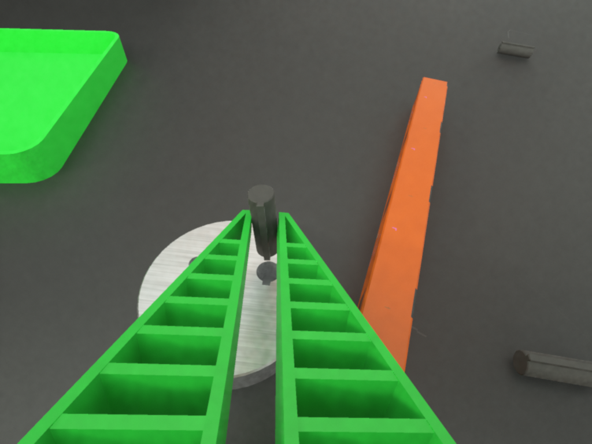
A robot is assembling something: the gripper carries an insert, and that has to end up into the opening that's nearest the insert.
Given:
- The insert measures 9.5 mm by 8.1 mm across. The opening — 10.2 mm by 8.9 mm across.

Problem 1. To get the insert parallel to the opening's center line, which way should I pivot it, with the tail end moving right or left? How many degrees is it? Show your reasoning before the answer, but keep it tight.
Leading end at [267, 248]
20 mm back along its center line: [262, 208]
If it were straight, that would be at [267, 210]
The difference has a component of 4.1 px left
At about 3.23 px/mm, that's 4.1 / 3.23 = 1.3 mm
Its tail end leans asin(1.3 / 20) = 4° that way, so its leading end points right
So: 4° right
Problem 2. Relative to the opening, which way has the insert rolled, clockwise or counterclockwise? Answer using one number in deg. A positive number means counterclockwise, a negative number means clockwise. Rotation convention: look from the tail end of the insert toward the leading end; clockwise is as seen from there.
+6
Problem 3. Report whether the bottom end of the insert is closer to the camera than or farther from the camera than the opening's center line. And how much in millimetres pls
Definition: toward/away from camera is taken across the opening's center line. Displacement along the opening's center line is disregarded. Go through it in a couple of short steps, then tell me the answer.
Leading end at [267, 248], opening at [268, 271]
Gap along the axis ≈ 8.6 mm
Pushed straight in, it lands at [268, 261]
Its miss has a component of 9.5 px farther from the camera
Scale that way ≈ 2.28 px/mm
Offset = 9.5 / 2.28 = 4.2 mm
So: 4.2 mm farther
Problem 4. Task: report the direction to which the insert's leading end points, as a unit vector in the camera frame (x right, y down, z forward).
[0.02, 0.68, 0.74]
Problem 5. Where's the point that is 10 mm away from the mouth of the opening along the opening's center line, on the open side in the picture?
[268, 256]
